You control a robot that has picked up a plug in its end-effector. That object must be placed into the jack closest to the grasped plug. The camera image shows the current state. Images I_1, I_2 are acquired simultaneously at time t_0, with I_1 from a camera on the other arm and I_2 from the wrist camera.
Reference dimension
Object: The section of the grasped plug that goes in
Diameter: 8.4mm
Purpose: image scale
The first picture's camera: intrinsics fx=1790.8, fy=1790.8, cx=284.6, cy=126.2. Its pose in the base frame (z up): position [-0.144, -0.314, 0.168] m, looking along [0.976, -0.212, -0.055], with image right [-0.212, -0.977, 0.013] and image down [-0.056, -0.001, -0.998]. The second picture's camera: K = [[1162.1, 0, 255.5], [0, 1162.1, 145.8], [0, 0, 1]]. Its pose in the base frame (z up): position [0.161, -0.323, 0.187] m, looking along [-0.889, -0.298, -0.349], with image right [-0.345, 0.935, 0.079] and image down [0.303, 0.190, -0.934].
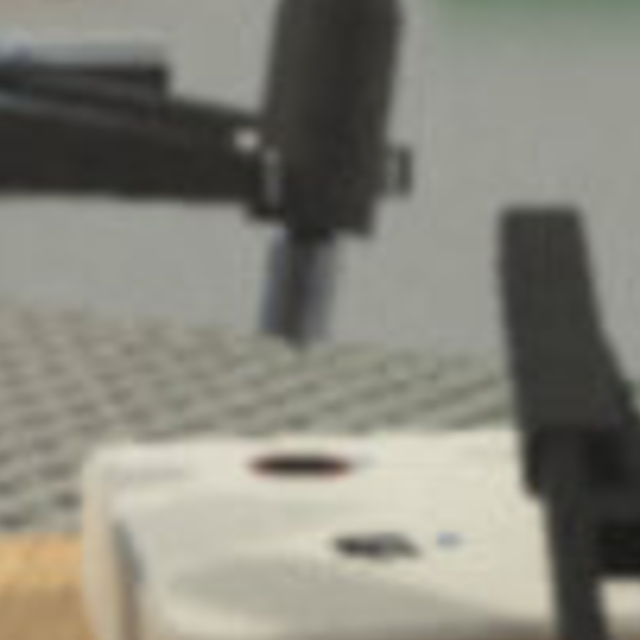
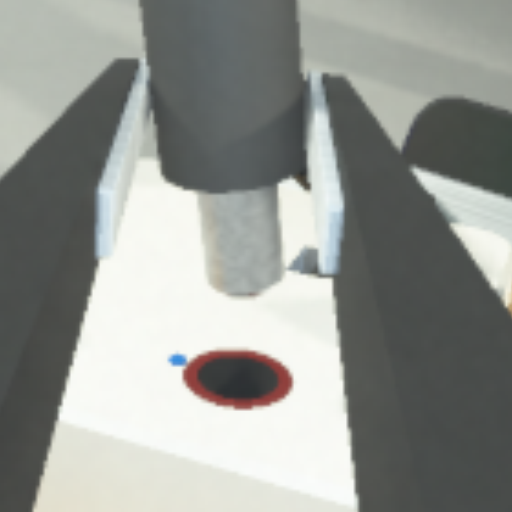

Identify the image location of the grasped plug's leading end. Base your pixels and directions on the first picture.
(290, 350)
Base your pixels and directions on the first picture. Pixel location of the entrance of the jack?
(301, 465)
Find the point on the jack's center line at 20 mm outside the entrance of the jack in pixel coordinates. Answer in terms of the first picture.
(303, 292)
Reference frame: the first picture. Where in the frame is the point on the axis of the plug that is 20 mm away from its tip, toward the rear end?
(315, 178)
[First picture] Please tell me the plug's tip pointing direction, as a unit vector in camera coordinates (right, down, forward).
[-0.15, 0.99, -0.04]
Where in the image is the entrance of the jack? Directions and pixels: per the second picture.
(238, 377)
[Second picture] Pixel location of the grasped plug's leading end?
(246, 285)
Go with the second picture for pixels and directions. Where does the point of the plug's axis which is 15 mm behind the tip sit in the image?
(233, 154)
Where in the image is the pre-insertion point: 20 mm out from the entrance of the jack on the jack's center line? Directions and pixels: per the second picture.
(252, 214)
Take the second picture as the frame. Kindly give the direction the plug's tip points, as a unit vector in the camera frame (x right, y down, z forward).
[0.08, 0.93, 0.36]
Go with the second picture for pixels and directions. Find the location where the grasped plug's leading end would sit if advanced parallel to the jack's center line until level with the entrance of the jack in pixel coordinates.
(237, 390)
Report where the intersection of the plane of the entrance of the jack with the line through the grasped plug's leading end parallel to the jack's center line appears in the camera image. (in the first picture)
(289, 461)
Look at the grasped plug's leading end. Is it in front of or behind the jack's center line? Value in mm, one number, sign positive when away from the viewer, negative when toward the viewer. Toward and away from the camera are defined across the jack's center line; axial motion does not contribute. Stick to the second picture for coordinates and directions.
-2.6
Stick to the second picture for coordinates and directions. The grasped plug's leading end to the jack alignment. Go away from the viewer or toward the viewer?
Away
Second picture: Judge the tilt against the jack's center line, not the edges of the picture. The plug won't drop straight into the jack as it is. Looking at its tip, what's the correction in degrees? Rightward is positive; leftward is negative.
-9°
